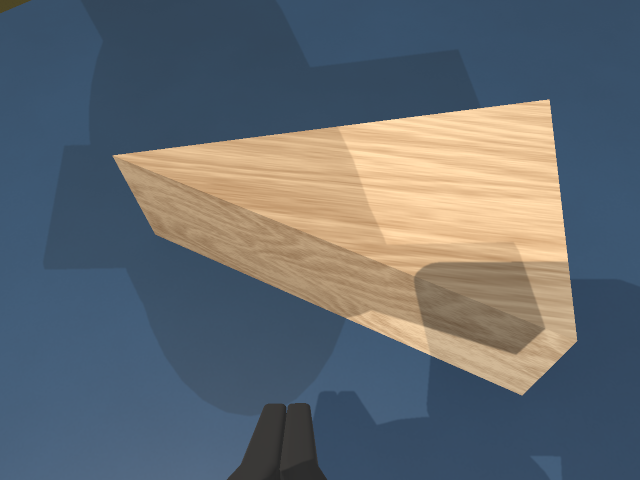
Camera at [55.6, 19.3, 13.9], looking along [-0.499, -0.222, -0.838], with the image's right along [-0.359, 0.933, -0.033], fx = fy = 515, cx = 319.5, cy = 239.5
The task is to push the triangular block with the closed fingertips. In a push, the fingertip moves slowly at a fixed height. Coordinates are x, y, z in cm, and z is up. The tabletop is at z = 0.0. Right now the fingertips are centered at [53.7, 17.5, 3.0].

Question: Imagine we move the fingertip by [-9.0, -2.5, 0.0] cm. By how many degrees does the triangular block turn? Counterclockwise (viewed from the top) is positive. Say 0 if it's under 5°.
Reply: -48
